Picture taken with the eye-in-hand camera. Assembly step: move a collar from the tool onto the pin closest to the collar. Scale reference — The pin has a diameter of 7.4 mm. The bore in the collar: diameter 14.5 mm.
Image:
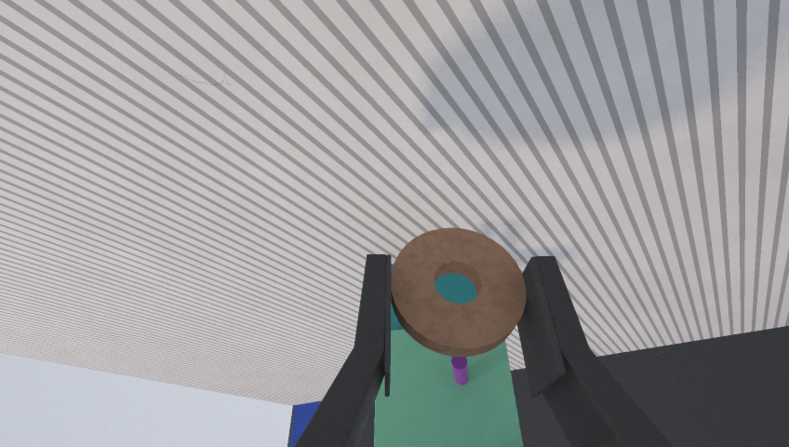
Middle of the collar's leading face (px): (454, 292)
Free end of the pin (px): (459, 361)
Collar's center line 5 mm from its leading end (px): (456, 285)
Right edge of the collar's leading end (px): (518, 293)
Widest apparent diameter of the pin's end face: 16 px
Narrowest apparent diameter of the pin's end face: 16 px
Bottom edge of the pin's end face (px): (460, 369)
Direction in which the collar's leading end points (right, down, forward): [-0.02, 0.61, 0.79]
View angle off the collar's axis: 29°
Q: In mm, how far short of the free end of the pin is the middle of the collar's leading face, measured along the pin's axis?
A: Unclear when looking along the axis: roughly 69 to 89 mm. A look from the side would settle it.
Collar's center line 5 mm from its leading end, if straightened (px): (453, 286)
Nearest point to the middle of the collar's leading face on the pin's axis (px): (450, 299)
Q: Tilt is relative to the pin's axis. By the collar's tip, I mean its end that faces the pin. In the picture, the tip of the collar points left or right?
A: left
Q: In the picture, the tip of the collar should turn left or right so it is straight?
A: right
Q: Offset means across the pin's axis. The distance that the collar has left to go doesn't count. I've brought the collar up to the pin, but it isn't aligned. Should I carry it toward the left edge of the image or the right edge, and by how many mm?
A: The left edge, 1 mm
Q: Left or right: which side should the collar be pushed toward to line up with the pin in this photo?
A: left
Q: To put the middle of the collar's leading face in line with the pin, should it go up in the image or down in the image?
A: Down
